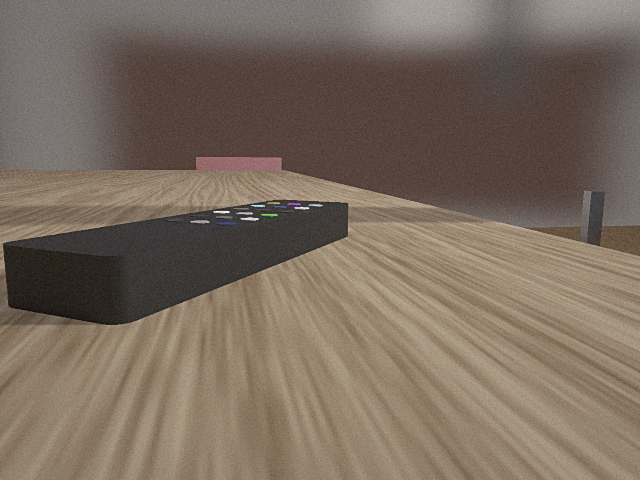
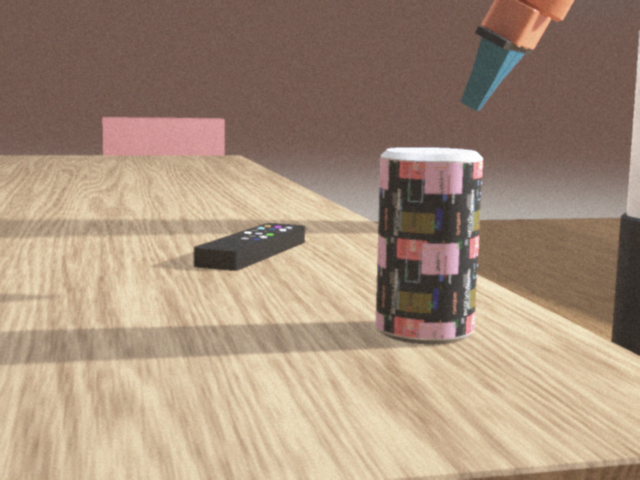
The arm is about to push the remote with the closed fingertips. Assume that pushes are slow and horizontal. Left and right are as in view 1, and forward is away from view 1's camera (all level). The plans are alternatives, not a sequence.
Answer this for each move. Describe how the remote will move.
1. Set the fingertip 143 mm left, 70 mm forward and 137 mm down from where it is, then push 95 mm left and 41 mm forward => It slides, and turns clockwise by about 35° (seen from above).
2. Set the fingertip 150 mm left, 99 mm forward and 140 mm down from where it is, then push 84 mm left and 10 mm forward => It slides, and turns clockwise by about 35° (seen from above).
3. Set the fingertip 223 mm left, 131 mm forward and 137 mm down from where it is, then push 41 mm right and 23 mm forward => It slides, and turns counterclockwise by about 15° (seen from above).
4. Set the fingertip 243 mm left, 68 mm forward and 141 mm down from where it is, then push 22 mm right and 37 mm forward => It slides along with almost no turn.
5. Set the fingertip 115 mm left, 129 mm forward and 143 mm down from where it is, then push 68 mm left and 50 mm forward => It slides, and turns counterclockwise by about 15° (seen from above).
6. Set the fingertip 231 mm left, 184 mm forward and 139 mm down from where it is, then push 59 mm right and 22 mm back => It slides along with almost no turn.
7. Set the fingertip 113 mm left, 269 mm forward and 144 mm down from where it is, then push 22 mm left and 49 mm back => It slides along with almost no turn.
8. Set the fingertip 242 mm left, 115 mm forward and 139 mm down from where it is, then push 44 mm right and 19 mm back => It slides, and turns counterclockwise by about 20° (seen from above).
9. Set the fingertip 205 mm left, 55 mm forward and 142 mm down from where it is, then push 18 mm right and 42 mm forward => It slides along with almost no turn.
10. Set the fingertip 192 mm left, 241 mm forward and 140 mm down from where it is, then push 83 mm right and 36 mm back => It slides, and turns clockwise by about 40° (seen from above).
